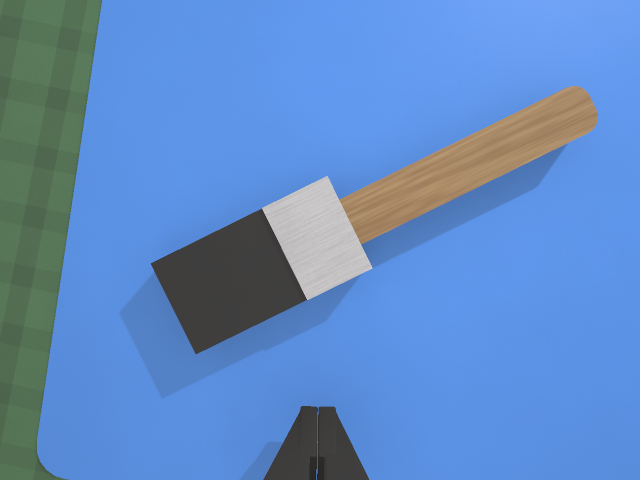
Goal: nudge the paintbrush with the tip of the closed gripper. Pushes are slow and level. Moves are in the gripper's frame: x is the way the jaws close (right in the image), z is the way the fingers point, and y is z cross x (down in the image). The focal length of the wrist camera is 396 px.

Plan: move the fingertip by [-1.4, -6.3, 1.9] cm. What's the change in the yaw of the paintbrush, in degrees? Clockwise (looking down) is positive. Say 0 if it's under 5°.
17

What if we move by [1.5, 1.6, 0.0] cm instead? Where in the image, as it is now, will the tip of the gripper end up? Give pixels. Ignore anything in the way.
[357, 458]
